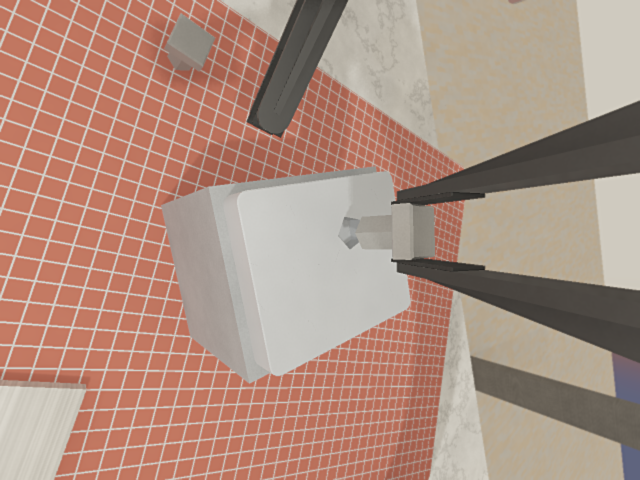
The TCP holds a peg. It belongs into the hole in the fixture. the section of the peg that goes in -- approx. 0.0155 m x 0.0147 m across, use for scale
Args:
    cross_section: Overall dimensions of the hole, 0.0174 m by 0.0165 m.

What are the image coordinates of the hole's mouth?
(351, 232)

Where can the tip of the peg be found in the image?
(364, 232)

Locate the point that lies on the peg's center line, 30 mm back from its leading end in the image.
(424, 231)

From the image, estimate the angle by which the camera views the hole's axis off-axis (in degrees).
42°

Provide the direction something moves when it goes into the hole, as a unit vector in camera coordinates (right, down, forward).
[-0.60, 0.02, 0.80]

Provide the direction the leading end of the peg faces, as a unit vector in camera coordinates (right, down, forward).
[-0.75, 0.02, 0.66]

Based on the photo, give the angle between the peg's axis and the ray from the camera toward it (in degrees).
56°

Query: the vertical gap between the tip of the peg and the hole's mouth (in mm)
13.2 mm

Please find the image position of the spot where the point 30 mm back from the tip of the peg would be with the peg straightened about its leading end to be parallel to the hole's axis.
(416, 231)

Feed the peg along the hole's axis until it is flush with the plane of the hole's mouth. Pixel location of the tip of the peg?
(346, 233)

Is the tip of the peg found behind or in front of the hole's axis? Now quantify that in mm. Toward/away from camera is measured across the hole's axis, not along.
In front, 3.0 mm

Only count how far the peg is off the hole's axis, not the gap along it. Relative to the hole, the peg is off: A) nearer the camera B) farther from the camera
A

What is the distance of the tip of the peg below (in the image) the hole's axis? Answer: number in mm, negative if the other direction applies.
0.6

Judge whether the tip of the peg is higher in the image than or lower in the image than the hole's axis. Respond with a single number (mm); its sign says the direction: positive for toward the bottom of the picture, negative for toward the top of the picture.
0.6

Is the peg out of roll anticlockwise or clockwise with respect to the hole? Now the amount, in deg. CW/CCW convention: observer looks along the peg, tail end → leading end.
Clockwise, 12°

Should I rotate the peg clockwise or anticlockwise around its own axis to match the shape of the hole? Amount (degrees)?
Anticlockwise, 12°

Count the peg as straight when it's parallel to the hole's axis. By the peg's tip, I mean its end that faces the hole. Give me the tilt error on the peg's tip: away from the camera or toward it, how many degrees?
Toward the camera, 12°

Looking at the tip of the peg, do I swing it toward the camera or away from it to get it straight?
Away
